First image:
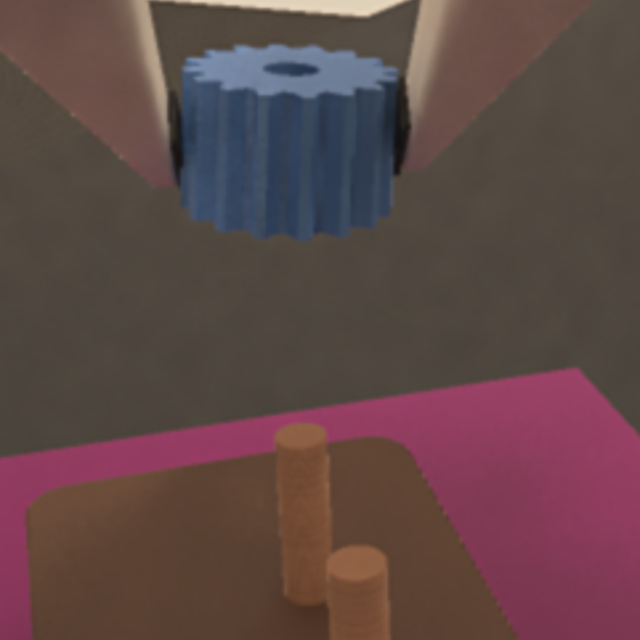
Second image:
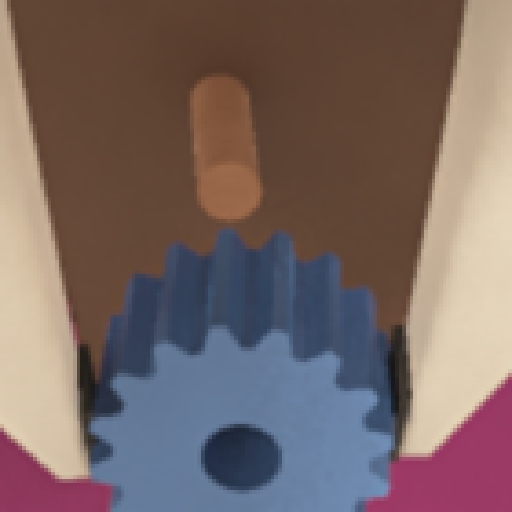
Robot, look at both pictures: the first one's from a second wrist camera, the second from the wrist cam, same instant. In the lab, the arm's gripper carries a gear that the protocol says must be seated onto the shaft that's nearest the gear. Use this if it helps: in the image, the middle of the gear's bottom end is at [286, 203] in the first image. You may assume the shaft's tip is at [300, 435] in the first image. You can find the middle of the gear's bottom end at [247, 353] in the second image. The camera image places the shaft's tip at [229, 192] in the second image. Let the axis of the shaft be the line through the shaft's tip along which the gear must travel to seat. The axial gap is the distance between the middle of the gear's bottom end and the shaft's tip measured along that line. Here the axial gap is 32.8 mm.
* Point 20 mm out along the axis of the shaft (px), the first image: [292, 298]
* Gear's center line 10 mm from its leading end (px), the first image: [289, 128]
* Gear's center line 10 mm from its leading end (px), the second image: [244, 410]
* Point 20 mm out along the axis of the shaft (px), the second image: [239, 280]
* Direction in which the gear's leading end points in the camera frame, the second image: [-0.02, -0.54, 0.84]
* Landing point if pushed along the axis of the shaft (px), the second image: [230, 198]
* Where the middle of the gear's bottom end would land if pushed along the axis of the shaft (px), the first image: [299, 432]

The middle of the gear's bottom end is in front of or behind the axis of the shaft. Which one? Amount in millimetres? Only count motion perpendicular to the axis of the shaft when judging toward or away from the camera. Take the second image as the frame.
1 mm behind

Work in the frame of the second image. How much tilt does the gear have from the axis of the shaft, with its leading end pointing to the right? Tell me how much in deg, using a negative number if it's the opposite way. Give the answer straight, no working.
5

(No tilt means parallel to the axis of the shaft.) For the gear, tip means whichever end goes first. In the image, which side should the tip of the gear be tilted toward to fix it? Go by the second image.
Left
